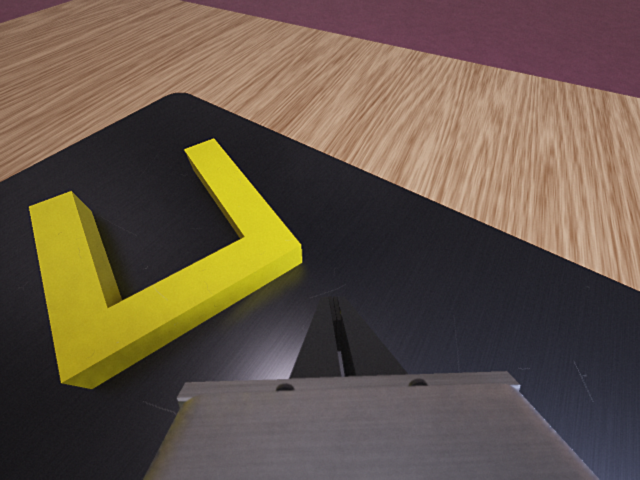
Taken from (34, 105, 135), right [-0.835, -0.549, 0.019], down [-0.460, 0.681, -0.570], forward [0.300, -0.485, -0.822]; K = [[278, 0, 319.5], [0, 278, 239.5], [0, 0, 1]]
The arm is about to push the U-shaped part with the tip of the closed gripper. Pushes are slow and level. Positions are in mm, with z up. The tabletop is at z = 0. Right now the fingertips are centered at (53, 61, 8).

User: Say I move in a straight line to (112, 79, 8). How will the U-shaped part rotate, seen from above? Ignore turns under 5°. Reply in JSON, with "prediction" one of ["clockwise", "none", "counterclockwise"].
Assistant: {"prediction": "none"}

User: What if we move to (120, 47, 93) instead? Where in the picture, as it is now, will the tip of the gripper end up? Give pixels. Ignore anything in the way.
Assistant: (192, 65)
